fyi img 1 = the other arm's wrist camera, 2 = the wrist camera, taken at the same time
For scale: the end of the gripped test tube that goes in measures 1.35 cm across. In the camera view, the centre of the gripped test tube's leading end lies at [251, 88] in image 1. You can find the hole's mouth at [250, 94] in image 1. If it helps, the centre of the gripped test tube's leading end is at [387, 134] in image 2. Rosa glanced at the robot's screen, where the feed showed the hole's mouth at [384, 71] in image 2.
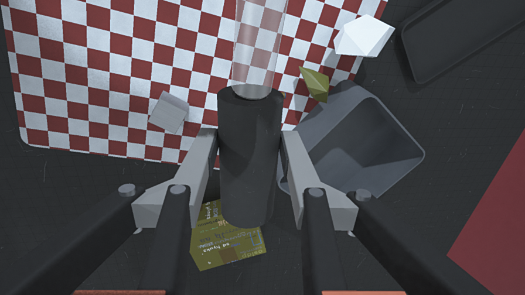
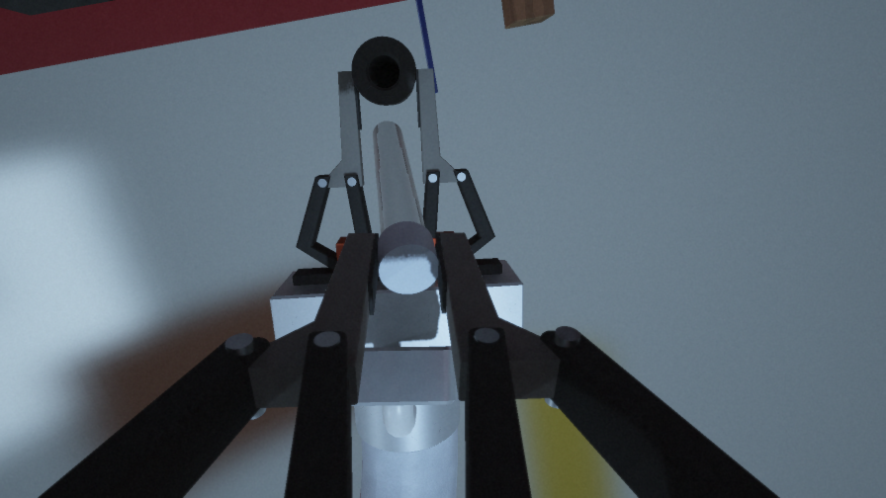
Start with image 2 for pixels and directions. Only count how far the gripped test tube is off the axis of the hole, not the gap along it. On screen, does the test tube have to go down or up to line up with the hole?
Up

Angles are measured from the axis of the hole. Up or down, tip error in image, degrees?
Up 16°
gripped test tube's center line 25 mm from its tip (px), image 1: [261, 10]
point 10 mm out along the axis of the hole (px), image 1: [251, 71]
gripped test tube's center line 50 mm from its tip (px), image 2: [395, 182]
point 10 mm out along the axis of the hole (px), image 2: [382, 70]
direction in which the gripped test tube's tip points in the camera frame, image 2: [-0.16, -0.55, 0.82]
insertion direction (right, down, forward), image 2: [-0.07, -0.30, 0.95]
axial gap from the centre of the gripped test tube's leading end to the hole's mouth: 12 mm
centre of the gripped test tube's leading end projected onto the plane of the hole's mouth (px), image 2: [388, 133]
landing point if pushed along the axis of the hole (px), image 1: [250, 120]
